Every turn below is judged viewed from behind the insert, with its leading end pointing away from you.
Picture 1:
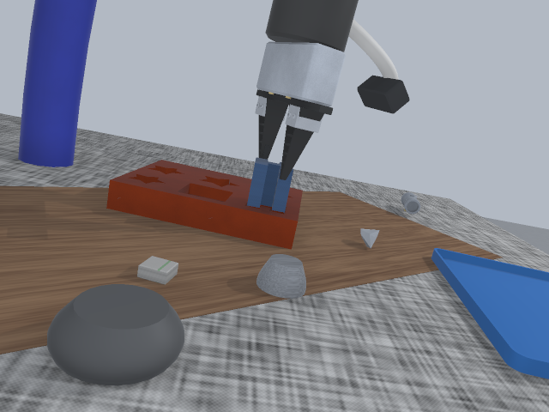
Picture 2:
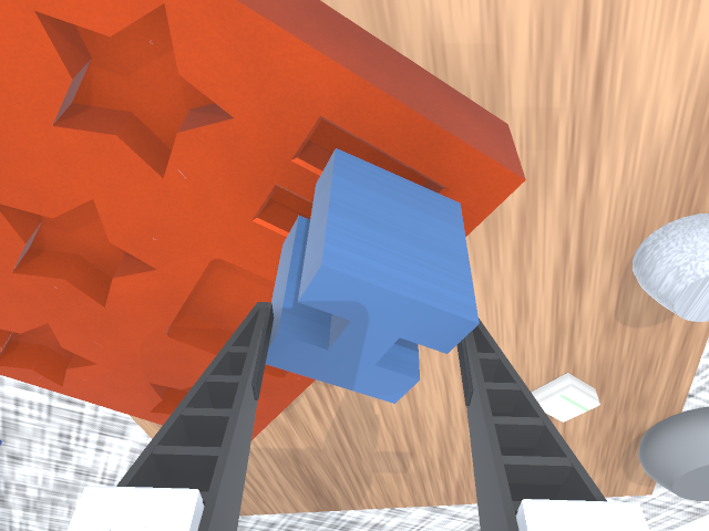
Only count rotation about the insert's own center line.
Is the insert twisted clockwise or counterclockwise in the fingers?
clockwise
